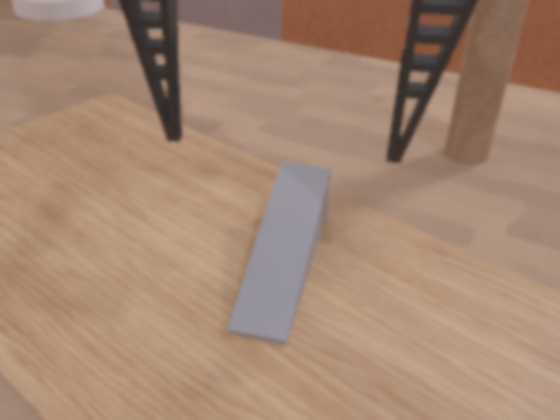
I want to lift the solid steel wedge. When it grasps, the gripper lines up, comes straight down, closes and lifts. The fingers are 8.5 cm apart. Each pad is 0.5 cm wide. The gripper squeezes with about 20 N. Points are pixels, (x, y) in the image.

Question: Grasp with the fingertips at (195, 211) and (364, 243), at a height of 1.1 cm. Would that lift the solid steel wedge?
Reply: Yes.
